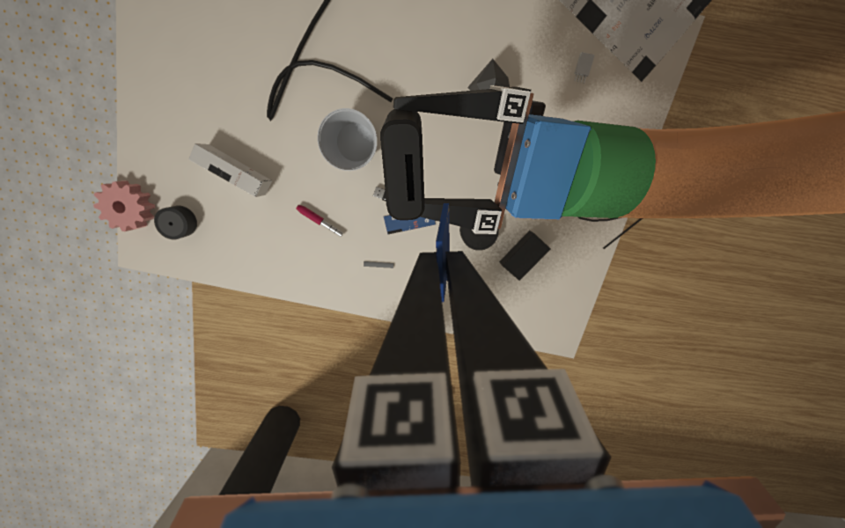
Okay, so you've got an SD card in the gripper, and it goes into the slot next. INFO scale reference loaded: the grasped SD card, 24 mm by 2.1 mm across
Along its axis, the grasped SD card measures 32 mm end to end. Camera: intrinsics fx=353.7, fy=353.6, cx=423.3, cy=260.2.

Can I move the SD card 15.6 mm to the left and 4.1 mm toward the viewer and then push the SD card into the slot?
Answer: No. Tilt the SD card's tail end 8.3 degrees to the right, pivoting on its leading end. Then make that move, and guide it straight in.
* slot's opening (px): x=410, y=178
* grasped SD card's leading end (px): x=446, y=230
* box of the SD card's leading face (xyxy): [443, 202, 450, 256]
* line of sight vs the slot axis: 17.7 degrees
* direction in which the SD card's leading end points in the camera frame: [0.13, -0.51, 0.85]
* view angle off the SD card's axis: 26.5 degrees
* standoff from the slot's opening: 58.2 mm
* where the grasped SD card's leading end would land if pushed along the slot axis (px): x=439, y=184
